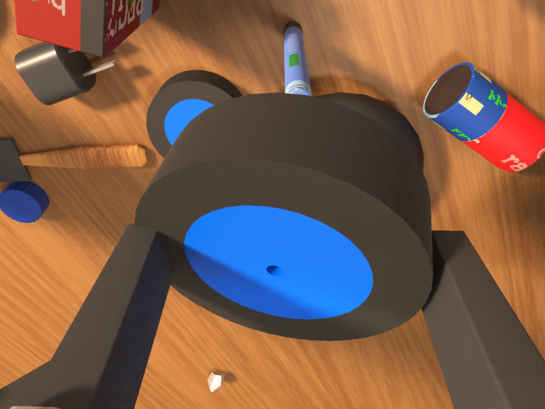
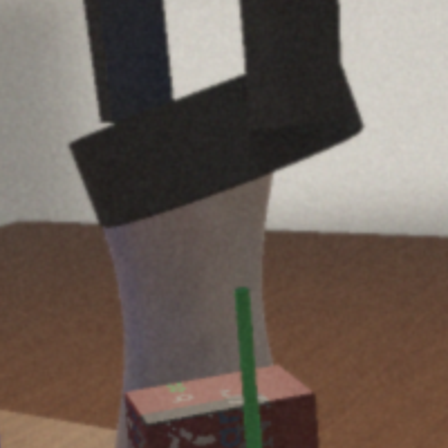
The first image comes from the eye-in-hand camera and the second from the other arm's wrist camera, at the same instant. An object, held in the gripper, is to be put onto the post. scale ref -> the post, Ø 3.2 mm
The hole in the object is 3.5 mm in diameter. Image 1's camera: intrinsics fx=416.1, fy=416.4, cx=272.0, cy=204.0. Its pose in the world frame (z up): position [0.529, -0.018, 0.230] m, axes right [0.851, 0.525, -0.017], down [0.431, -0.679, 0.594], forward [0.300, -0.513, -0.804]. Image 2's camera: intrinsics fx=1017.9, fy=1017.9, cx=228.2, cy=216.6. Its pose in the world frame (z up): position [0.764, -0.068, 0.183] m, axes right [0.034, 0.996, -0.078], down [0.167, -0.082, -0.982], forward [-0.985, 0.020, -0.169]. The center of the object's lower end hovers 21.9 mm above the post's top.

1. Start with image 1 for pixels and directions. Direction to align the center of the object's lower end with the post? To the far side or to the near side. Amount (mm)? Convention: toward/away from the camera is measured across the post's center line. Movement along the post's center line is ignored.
Far side, 2.4 mm

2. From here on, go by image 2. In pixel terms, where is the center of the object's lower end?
(232, 178)

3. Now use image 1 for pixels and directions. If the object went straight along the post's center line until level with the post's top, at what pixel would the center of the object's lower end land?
(291, 153)

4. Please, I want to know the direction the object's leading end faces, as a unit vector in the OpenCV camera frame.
[0.22, -0.72, 0.65]

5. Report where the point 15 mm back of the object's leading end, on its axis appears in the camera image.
(278, 258)

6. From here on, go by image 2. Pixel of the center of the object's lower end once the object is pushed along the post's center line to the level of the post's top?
(241, 283)

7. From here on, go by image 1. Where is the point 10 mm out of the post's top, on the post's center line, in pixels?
(305, 181)

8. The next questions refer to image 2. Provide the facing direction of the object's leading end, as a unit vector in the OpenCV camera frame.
[0.35, 0.93, 0.09]

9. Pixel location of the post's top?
(241, 288)

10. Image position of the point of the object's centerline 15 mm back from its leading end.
(206, 108)

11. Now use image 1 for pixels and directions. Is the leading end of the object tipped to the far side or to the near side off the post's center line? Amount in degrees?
Near side, 10°

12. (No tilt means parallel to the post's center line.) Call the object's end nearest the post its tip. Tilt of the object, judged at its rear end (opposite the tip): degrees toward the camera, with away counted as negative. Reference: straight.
-10°

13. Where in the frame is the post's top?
(303, 161)

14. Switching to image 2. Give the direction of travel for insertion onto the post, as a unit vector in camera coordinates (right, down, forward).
[0.08, 0.98, 0.17]

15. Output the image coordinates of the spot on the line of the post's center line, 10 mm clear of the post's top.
(238, 239)

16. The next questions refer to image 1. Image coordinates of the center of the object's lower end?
(293, 203)

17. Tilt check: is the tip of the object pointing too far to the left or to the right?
right

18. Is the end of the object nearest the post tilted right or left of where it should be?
right
